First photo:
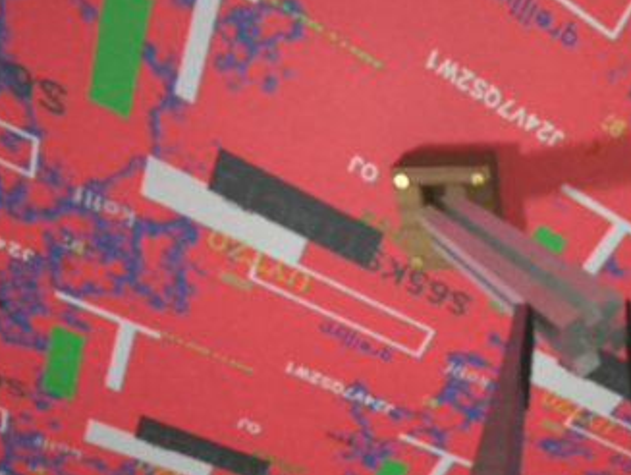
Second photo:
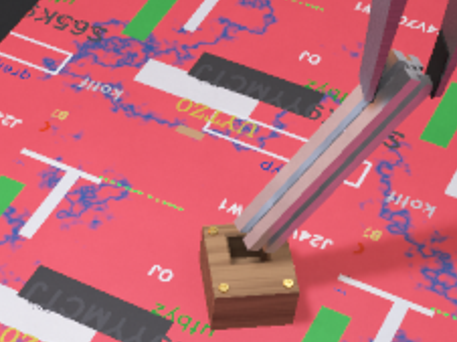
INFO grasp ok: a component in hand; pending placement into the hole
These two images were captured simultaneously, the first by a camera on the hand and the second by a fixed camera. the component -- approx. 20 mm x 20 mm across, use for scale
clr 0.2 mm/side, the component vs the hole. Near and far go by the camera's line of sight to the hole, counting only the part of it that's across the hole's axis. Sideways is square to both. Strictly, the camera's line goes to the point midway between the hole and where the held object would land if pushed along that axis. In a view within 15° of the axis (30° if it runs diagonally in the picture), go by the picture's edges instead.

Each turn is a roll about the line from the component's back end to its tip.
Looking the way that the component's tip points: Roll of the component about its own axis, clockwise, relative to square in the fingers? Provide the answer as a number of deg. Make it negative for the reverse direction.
-18
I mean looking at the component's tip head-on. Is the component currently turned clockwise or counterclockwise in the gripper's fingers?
clockwise
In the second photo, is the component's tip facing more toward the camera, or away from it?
away
